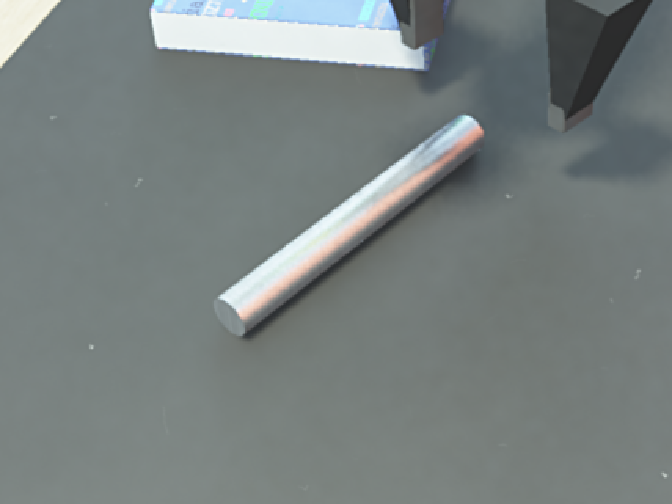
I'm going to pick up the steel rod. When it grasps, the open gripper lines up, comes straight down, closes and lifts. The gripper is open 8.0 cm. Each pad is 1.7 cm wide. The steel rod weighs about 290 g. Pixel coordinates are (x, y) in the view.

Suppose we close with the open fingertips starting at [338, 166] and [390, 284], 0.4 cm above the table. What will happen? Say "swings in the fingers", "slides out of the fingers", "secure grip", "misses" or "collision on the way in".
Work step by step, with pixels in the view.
Way in: clear.
The fingers overlap it by 1.4 cm from their tips.
Width at the pads: 3.1 cm
Once gripped, the pads press on it head-on.
Weight: about 290 g
Center of mass: [357, 218], 0.3 cm horizontally from the middle of where it's gripped
The pads can hold that.
Answer: secure grip
